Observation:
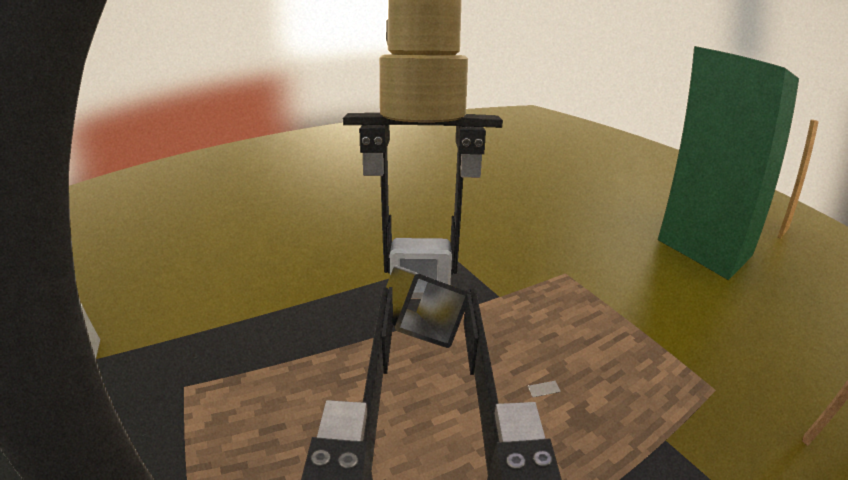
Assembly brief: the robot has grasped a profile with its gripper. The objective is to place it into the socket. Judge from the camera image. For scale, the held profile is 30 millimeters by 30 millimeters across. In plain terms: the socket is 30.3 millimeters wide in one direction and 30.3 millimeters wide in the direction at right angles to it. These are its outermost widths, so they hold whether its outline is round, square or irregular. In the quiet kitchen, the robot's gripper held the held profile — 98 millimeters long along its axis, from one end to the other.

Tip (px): (406, 290)
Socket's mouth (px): (418, 276)
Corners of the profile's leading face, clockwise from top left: (394, 264), (432, 278), (418, 316), (380, 302)
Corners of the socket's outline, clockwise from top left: (398, 258), (438, 259), (437, 292), (399, 292)
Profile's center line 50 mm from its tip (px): (417, 299)
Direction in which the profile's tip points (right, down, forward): [-0.18, 0.02, 0.98]
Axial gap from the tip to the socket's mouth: 18.2 mm
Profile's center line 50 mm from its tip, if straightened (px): (403, 333)
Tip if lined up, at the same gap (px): (417, 289)
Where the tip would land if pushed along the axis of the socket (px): (407, 277)
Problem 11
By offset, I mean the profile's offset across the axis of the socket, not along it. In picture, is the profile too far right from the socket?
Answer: No
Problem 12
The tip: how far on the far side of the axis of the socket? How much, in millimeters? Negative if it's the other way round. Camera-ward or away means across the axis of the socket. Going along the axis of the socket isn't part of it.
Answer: 1.9
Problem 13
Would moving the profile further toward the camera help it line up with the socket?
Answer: Yes
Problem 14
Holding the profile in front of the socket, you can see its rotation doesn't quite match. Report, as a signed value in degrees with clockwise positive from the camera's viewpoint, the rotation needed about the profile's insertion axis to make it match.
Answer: -22.5 degrees
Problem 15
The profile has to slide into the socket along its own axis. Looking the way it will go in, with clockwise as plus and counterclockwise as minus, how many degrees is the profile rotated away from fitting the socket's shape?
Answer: +22.5°
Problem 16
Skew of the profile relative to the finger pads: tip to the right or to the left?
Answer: Left
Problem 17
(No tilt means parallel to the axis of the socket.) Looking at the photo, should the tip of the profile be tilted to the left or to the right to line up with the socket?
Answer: To the right.
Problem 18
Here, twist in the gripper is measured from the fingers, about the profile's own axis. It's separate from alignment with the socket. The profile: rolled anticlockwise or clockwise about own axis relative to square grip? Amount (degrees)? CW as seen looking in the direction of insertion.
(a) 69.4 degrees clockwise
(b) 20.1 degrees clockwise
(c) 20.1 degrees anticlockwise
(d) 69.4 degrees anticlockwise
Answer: b
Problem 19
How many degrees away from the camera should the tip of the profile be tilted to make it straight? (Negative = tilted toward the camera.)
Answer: -27.4°
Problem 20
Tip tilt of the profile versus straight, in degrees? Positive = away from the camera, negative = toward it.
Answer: +27.4°
